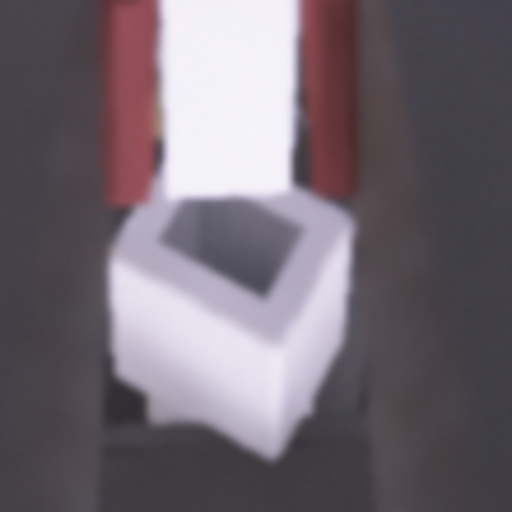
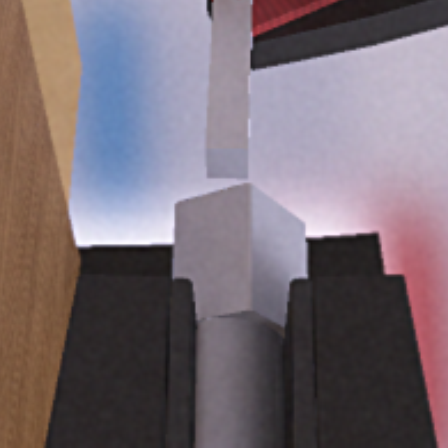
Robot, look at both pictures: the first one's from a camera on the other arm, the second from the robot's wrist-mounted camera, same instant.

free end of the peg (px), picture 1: (227, 157)
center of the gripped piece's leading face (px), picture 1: (231, 234)
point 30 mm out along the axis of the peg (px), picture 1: (225, 397)
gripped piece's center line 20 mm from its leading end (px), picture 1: (229, 401)
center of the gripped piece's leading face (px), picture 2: (241, 212)
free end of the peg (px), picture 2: (226, 164)
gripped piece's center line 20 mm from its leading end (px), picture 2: (241, 397)
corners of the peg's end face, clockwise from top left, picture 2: (205, 148), (247, 149), (247, 179), (206, 178)
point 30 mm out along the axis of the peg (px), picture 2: (215, 440)
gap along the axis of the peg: 5.6 mm
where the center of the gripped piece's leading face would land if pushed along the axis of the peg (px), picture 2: (242, 165)
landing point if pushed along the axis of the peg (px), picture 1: (232, 185)

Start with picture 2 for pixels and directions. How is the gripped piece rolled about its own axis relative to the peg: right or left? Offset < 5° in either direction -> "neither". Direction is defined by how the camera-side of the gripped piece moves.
left

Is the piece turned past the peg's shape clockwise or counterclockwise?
counterclockwise

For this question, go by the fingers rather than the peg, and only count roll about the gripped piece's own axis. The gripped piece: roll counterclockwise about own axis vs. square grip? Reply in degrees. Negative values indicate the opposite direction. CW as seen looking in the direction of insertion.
32

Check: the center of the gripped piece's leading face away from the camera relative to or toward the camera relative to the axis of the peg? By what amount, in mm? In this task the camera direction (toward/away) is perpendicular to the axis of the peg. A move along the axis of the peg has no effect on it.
away, 0.2 mm

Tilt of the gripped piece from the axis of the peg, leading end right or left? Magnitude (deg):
left, 2°

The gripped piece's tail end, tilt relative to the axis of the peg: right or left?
right

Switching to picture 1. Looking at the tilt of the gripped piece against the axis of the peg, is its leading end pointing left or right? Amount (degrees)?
0°
